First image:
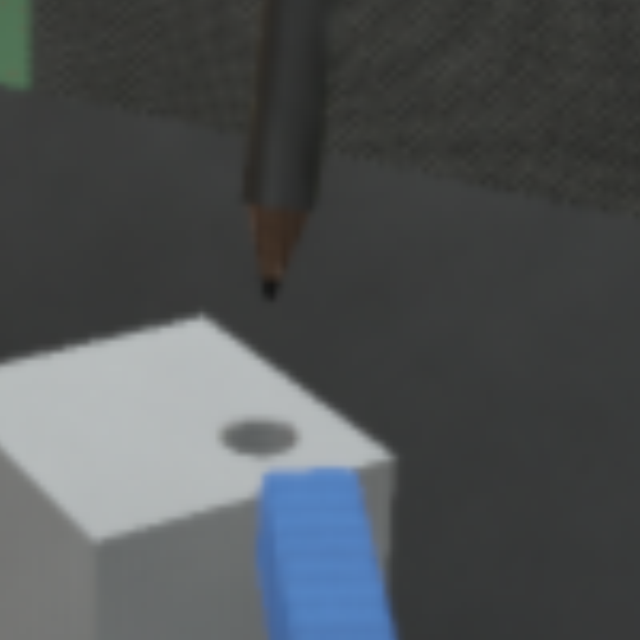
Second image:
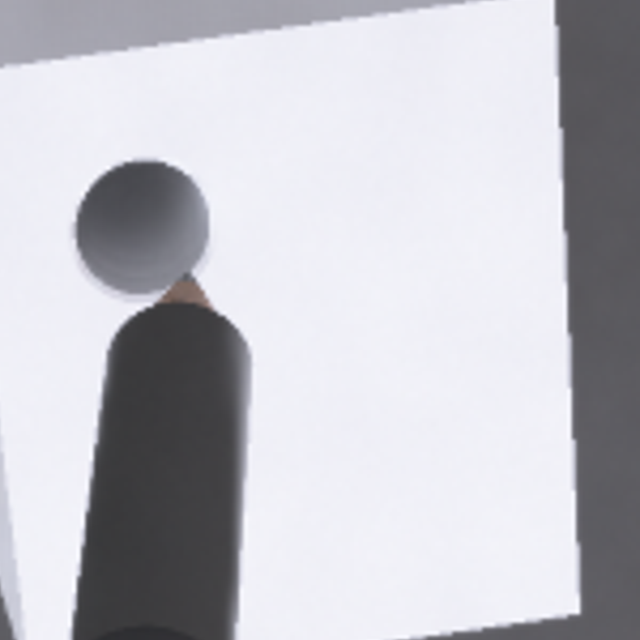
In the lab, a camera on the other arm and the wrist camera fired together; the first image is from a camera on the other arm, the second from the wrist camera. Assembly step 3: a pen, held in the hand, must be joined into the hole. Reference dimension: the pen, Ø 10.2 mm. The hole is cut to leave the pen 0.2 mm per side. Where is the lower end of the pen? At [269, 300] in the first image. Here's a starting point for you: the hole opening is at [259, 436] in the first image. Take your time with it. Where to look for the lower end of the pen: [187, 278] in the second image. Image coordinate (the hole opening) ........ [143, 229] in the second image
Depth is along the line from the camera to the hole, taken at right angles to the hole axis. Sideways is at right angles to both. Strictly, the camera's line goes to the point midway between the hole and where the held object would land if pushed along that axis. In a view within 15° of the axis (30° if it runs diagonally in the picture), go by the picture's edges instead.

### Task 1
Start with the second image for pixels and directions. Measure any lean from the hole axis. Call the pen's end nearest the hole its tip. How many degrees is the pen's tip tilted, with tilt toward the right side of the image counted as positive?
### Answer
15.5°
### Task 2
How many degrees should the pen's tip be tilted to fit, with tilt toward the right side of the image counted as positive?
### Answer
-15.5°
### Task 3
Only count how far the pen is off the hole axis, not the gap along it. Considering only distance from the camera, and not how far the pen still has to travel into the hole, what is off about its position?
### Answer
It is too close to the camera
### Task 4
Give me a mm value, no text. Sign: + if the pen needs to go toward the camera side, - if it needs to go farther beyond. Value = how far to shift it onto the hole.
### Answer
-1.8
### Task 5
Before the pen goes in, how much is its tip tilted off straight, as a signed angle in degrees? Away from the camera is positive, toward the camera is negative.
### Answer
-5.2°
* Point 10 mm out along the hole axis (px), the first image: [260, 372]
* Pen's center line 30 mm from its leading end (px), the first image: [292, 79]
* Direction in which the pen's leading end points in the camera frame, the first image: [-0.09, 0.99, 0.12]
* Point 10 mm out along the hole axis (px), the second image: [162, 263]
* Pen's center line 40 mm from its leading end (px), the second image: [159, 576]
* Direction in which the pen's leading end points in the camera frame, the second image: [0.08, -0.63, 0.77]
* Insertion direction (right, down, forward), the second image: [-0.12, -0.45, 0.88]
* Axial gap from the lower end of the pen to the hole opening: 21.7 mm
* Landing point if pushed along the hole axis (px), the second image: [144, 203]
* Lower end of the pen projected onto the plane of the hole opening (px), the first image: [265, 442]
